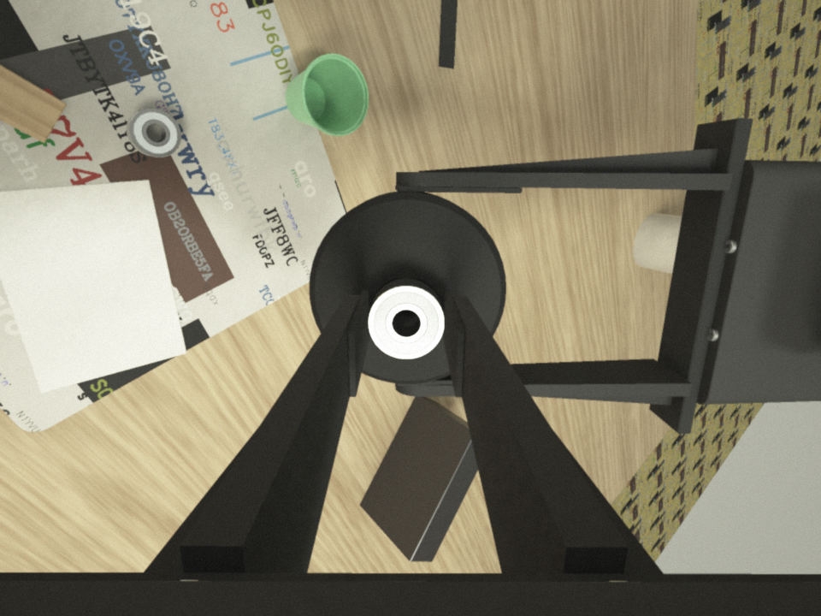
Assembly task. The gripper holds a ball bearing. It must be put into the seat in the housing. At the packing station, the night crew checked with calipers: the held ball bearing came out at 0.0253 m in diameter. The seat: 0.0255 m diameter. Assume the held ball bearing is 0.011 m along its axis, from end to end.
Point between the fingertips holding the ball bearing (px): (406, 315)
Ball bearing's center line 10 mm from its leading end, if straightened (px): (406, 322)
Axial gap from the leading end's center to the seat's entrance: 2.3 mm
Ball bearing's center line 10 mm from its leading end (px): (406, 322)
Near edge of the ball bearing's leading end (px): (406, 278)
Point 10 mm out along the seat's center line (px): (406, 320)
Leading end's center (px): (406, 313)
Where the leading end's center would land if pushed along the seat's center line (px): (406, 312)
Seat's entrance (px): (406, 312)
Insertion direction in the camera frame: [-0.01, -0.27, 0.96]
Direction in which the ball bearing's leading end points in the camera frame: [-0.01, -0.27, 0.96]

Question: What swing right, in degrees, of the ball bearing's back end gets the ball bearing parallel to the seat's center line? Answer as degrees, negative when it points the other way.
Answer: 0.0
